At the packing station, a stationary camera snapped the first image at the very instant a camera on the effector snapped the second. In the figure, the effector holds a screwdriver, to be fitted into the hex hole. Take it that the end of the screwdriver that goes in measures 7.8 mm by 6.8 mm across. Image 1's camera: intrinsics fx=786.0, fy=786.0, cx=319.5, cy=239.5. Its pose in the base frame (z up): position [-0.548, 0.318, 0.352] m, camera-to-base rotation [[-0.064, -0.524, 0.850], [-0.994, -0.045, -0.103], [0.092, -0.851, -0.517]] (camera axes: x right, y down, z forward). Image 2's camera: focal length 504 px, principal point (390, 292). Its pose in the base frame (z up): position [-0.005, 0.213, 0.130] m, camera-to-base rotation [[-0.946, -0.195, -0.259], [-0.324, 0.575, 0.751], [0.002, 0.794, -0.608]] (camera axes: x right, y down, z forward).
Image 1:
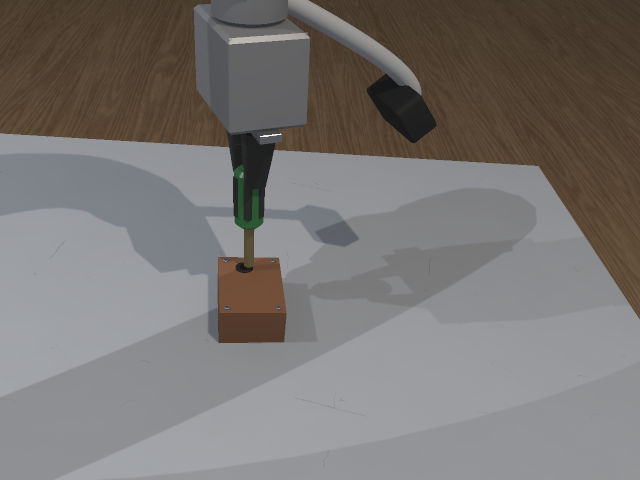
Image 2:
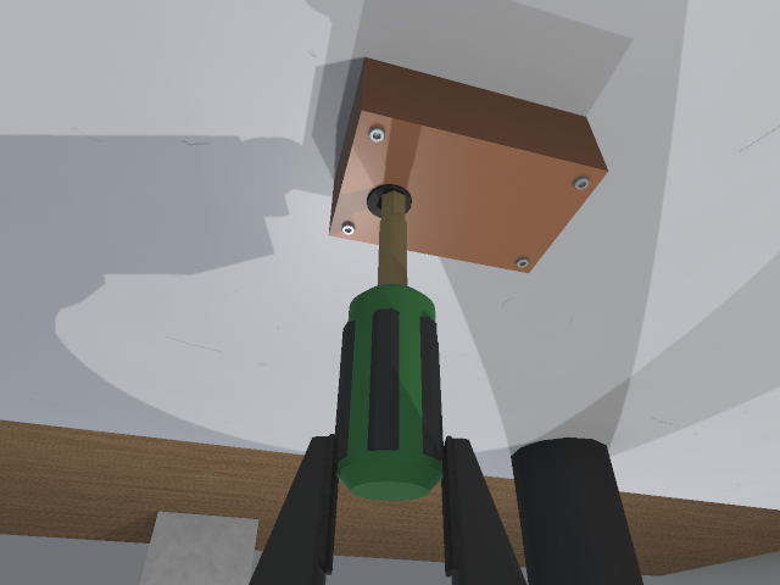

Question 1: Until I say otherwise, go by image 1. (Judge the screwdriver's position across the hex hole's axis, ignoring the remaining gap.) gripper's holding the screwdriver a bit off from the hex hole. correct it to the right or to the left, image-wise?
to the left
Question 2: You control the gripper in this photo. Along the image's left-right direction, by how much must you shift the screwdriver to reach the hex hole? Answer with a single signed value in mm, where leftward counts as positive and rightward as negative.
+3.5 mm
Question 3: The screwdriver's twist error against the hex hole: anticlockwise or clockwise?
The twist error is anticlockwise.
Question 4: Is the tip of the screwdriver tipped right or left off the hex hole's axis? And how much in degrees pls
right, 2°
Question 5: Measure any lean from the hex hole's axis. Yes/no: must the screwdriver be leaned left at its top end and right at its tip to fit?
no
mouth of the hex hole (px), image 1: (244, 266)
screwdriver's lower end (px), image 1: (248, 265)
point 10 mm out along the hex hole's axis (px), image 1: (244, 255)
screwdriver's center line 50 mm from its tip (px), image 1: (249, 208)
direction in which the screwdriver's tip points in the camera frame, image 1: [-0.05, 0.85, 0.52]
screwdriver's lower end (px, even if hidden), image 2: (393, 199)
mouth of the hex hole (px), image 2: (389, 204)
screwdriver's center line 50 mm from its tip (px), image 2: (391, 347)
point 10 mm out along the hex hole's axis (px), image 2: (389, 227)
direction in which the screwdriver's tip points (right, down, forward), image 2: [0.01, -0.82, 0.58]
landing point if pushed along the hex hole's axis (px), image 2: (393, 195)
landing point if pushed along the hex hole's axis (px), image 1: (248, 267)
